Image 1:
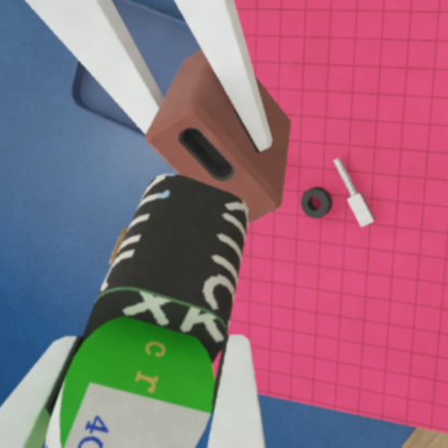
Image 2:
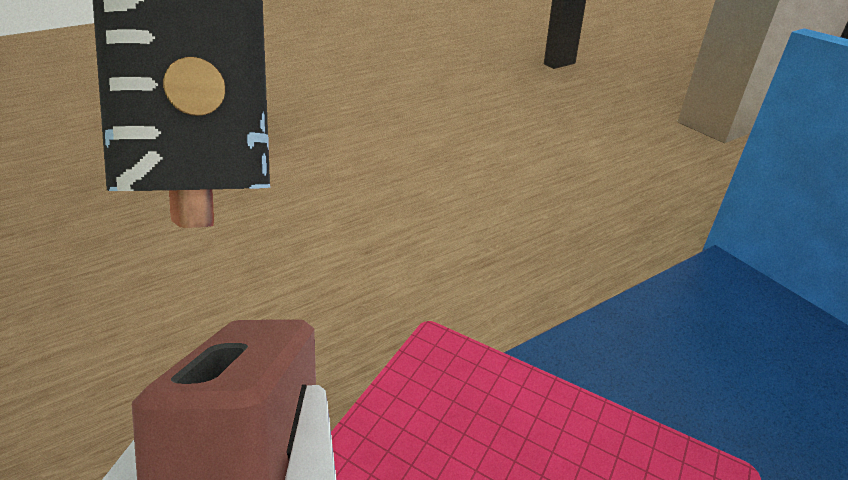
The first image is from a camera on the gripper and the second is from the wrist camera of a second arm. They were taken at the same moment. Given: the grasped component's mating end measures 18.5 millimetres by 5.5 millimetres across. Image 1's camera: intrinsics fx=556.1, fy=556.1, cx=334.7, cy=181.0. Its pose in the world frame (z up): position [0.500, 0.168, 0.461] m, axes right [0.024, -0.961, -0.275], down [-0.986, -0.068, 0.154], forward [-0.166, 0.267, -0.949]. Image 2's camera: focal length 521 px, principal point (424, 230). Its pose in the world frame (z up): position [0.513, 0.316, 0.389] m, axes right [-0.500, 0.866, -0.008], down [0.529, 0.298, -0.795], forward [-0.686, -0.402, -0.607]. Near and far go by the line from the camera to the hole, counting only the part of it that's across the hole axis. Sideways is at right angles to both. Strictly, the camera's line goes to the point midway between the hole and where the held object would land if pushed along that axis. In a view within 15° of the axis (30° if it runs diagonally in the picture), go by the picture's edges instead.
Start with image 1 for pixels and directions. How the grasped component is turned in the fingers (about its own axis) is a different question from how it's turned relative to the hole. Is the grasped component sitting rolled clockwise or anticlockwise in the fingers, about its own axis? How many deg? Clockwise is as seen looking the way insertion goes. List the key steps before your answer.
Across its leading end, its midline runs from (163, 193) to (228, 216)
Square in the fingers, that would run from (163, 205) to (230, 204)
So it's rolled about 27° clockwise
=> Clockwise, 27°
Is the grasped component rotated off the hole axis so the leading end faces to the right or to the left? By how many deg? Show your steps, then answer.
Leading end at (196, 205)
50 mm back along its center line: (144, 369)
If it were straight, that would be at (144, 369)
The difference has a component of 0.0 px to the left
At about 5.43 px/mm, that's 0.0 / 5.43 = 0.0 mm
Its tail end leans asin(0.0 / 50) = 0° that way
=> 0°
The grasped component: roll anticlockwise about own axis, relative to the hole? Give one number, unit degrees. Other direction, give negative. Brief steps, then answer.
Across its leading end, its midline runs from (163, 193) to (228, 216)
Matched to the hole, that would run from (173, 182) to (218, 226)
So it's rolled about 31° anticlockwise
=> 31
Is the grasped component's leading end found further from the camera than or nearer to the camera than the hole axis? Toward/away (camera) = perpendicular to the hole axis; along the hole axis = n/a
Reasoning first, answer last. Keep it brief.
Image 1: leading end at (196, 205), hole at (207, 155)
Image 2: leading end at (191, 223), hole at (212, 361)
Let g be the gap along the axis, d the offset away from image 1's camera, and s the offset to the right in image 1
s ≈ 1.4 mm
In image 1 it looks 13.3 mm out along the axis: 0.58 g + 0.81 d - 0.01 s = 13.3
In image 2 it looks 24.7 mm out along the axis: 0.95 g + 0.07 d + 0.31 s = 24.7
Solving: g = 25.7 mm, d = -2.0 mm
=> Nearer
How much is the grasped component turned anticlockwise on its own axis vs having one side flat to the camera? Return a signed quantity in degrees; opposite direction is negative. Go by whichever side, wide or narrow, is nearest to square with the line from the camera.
-5
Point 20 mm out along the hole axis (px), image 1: (194, 195)
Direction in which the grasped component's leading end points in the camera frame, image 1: [0.00, -0.59, 0.81]
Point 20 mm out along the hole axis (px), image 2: (206, 254)
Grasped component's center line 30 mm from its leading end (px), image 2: (181, 51)
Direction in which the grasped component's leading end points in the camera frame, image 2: [0.01, 0.99, 0.11]
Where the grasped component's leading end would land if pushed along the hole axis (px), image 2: (199, 361)
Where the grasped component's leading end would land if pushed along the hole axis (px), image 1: (213, 151)
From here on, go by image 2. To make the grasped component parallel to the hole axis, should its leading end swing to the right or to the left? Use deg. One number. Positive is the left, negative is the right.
0
